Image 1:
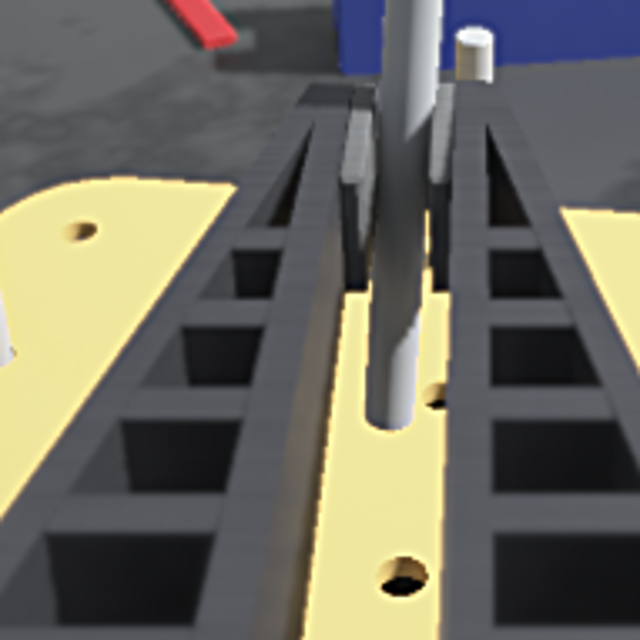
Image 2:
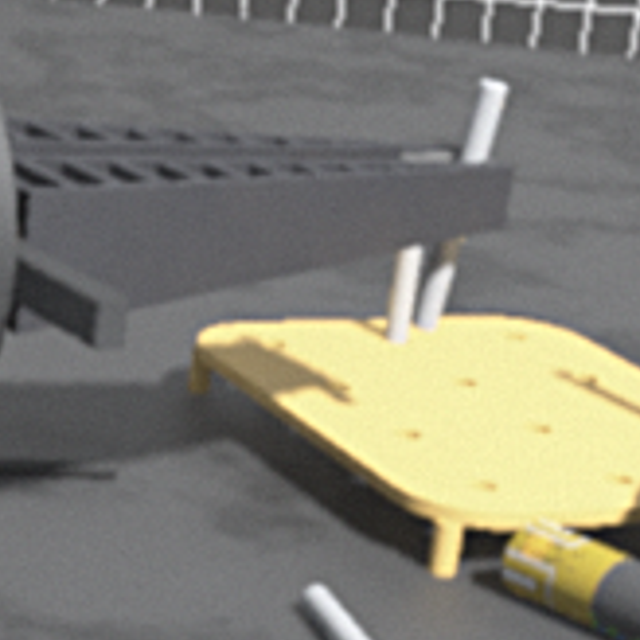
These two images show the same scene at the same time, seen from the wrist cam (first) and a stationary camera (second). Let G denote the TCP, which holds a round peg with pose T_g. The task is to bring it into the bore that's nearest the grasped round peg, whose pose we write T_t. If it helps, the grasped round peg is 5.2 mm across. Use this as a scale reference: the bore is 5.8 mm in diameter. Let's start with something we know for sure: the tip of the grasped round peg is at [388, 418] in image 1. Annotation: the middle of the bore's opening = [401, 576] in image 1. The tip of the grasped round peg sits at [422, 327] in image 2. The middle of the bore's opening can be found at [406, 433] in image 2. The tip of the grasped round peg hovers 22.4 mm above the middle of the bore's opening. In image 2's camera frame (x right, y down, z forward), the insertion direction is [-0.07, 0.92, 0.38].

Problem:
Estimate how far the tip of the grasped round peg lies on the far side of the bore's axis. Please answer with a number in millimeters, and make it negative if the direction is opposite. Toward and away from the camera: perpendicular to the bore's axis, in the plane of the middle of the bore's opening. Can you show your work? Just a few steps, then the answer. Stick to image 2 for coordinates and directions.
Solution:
Image 2: tip at [422, 327], bore at [406, 433]
Image 1: tip at [388, 418], bore at [401, 576]
Let g be the gap along the axis, d the offset away from image 2's camera, and s the offset to the right in image 2
s ≈ -0.3 mm
In image 2 it looks 21.6 mm out along the axis: 0.95 g + 0.3 d = 21.6
In image 1 it looks -0.8 mm across the axis (right is positive): -0.73 d + 0.68 s = -0.8
Solving: g = 22.5 mm, d = 0.8 mm
=> 0.8
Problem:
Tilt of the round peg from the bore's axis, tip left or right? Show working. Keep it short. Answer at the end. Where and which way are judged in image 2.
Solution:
Tip at [422, 327]
50 mm back along its center line: [492, 88]
If it were straight, that would be at [461, 82]
The difference has a component of 32.1 px right
At about 5.24 px/mm, that's 32.1 / 5.24 = 6.1 mm
Its upper end leans asin(6.1 / 50) = 7° that way, so its tip points left
=> left
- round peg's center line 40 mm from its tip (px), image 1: [410, 58]
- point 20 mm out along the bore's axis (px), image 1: [397, 437]
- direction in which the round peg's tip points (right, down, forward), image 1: [-0.07, 0.92, 0.38]
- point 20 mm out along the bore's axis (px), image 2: [421, 340]
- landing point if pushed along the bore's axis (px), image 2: [405, 432]
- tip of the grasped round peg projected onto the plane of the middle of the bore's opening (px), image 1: [394, 574]
